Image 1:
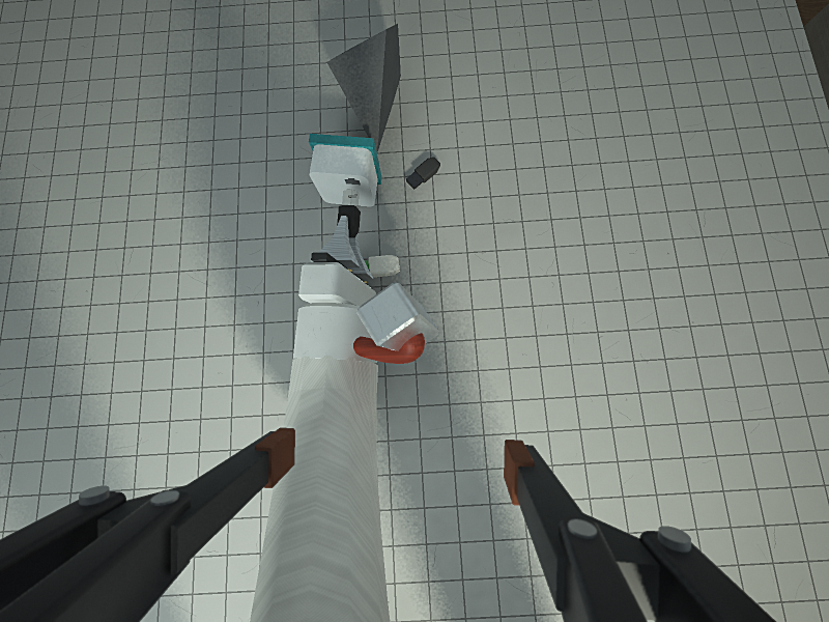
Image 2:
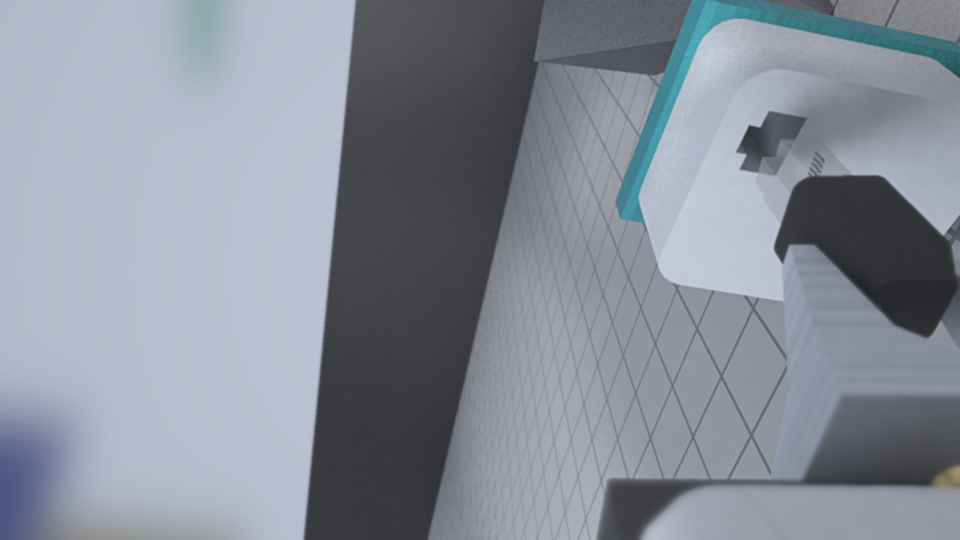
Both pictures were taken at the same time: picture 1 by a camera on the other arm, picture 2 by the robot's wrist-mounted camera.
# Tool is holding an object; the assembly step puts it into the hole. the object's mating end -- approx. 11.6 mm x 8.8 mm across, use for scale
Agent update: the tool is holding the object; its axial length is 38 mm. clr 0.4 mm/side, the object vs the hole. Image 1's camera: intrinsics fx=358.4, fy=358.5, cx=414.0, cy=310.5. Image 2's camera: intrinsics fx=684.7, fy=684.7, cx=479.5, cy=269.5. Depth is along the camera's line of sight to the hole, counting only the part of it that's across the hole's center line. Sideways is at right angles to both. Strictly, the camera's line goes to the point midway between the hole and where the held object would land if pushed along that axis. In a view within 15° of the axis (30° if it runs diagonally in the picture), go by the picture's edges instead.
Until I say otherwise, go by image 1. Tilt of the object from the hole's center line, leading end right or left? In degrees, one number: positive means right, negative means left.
-2.9

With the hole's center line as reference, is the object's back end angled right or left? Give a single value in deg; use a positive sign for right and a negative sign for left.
+2.9

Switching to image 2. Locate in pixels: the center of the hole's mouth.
(772, 144)

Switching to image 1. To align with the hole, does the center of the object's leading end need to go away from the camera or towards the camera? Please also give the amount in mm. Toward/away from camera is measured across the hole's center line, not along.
0 mm

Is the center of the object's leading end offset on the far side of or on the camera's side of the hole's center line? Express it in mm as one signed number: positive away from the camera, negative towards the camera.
0

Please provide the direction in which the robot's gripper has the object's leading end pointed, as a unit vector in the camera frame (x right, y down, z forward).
[0.06, -0.99, 0.14]

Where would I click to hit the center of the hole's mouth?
(352, 182)

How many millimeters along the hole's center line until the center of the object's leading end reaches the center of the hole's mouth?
9 mm

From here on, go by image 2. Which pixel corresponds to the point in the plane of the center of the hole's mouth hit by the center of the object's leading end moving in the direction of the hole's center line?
(773, 144)

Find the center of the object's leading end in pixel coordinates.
(789, 169)

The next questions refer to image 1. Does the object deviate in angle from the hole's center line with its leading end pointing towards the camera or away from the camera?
towards

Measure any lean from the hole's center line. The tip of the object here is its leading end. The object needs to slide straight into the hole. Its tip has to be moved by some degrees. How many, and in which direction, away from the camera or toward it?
1.7 degrees, away from the camera.

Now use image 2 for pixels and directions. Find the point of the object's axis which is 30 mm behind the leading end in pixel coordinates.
(874, 274)

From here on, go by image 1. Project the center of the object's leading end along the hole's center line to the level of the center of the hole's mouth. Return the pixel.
(352, 182)

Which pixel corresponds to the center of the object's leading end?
(351, 191)

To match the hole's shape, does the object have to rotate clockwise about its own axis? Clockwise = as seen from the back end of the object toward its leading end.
yes

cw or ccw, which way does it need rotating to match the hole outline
cw

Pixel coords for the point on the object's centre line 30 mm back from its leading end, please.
(348, 226)

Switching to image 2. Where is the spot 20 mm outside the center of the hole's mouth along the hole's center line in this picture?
(811, 205)
